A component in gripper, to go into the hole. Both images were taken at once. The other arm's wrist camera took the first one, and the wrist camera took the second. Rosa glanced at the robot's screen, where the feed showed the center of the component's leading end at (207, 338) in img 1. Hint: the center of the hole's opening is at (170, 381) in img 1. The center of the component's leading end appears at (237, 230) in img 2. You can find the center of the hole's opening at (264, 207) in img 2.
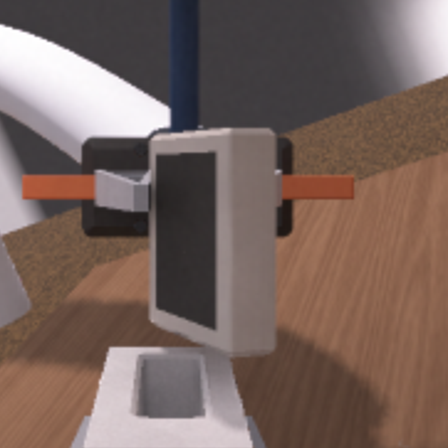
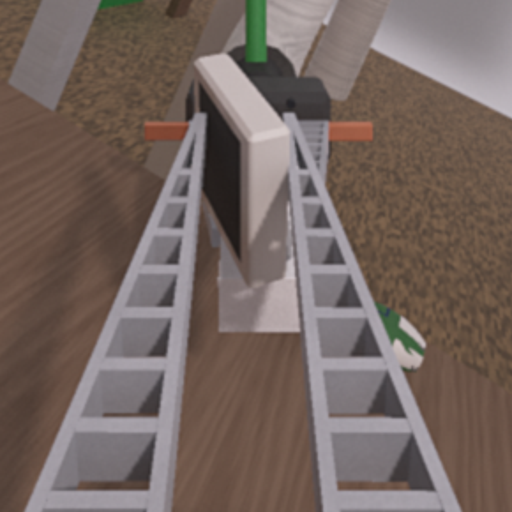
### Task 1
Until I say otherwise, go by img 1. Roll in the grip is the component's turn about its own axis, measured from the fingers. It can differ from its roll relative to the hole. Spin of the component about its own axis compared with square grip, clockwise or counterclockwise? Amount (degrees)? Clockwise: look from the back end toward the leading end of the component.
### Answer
Counterclockwise, 22°
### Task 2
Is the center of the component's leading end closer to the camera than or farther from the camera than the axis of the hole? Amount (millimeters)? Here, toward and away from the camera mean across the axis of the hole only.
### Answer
Farther, 18 mm
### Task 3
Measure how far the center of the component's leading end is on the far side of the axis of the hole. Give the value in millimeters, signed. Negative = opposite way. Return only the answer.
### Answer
+18
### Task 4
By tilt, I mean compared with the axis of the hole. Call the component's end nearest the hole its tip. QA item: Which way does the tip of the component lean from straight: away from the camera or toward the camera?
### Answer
The tip leans 3° toward the camera.
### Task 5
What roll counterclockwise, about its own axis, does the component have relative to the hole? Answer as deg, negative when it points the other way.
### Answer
+22
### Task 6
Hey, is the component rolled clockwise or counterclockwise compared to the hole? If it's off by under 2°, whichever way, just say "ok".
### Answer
Counterclockwise
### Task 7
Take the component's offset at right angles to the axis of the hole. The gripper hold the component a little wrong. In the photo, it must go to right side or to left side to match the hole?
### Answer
Left side
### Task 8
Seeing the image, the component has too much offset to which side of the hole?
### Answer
The right
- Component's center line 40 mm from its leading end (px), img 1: (207, 168)
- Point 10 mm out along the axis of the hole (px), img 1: (170, 335)
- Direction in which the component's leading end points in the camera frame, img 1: [0.00, 1.00, 0.00]
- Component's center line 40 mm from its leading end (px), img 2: (237, 115)
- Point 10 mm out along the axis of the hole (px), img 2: (264, 181)
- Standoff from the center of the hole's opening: 5 mm
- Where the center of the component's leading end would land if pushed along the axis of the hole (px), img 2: (237, 245)
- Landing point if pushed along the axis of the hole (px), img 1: (207, 360)
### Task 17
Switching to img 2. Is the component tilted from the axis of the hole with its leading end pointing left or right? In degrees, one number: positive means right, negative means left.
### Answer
0
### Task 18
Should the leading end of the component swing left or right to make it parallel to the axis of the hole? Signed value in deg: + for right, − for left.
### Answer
0
